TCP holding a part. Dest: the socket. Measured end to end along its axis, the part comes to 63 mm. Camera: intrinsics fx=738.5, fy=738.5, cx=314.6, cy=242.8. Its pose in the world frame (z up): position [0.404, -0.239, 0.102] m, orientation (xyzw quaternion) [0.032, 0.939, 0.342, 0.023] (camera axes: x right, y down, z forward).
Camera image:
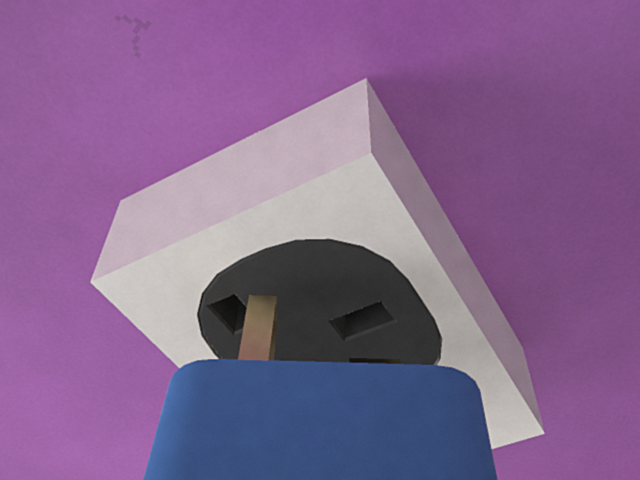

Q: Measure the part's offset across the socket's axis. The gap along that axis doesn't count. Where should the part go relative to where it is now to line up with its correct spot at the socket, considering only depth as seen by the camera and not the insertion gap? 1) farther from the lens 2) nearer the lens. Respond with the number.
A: 2
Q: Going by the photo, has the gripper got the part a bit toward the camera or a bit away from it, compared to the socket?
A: A bit away from the camera, 1.4 mm.
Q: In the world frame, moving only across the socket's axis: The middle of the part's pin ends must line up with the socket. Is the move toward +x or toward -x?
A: +x
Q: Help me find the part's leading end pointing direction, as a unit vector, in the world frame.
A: [-0.01, 0.08, -1.00]
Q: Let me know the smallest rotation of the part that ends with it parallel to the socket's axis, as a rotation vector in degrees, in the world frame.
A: [-4, -1, 0]
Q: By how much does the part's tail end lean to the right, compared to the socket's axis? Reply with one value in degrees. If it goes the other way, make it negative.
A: -1
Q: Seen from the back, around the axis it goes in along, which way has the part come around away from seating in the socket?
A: Clockwise
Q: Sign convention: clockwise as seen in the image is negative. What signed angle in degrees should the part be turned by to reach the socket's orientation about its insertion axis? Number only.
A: 30
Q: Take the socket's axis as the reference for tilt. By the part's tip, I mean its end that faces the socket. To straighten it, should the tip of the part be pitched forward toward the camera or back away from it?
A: The tip should be pitched forward toward the camera.
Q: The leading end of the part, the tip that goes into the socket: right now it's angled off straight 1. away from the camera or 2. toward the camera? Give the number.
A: 1
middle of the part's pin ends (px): [326, 364]
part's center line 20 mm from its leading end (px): [322, 468]
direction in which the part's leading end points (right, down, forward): [0.04, -0.58, 0.81]
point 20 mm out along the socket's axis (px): [319, 442]
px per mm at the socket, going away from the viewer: 4.2
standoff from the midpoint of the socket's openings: 4.4 mm
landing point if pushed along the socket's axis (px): [326, 343]
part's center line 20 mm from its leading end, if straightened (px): [325, 475]
